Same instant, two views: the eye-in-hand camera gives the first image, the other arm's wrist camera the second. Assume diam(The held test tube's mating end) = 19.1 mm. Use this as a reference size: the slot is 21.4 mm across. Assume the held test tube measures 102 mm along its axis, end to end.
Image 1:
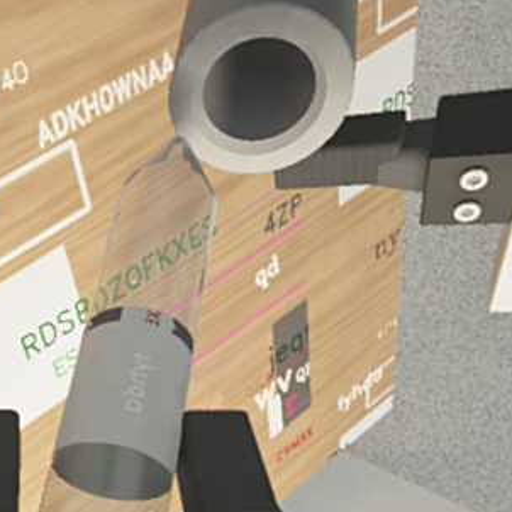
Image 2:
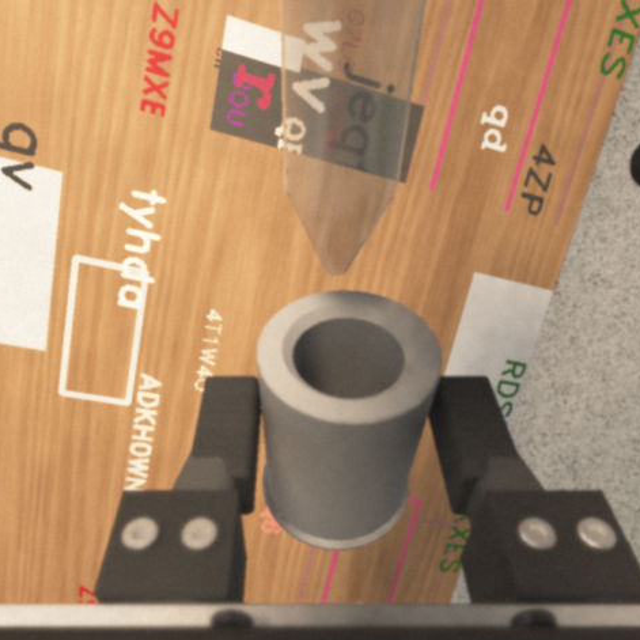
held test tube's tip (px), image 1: (178, 146)
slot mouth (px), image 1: (256, 99)
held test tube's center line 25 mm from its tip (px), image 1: (159, 236)
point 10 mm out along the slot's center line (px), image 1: (252, 132)
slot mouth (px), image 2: (349, 348)
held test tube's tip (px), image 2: (335, 268)
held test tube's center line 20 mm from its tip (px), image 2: (341, 167)
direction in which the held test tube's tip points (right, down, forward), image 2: [0.00, 0.62, 0.78]
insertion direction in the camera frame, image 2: [0.00, 0.62, 0.78]
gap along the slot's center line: 7.0 mm
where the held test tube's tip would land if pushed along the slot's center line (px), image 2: (333, 296)
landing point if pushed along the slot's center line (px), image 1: (182, 124)
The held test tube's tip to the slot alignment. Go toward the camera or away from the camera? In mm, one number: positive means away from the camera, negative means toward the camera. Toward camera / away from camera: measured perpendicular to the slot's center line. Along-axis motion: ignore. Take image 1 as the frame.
-6.5
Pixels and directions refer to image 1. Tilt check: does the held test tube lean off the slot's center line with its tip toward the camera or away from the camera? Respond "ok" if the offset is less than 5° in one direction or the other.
ok
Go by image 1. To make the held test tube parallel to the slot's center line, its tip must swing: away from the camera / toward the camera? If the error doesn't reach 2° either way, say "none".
none
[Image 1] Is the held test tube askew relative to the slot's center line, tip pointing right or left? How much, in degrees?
0°
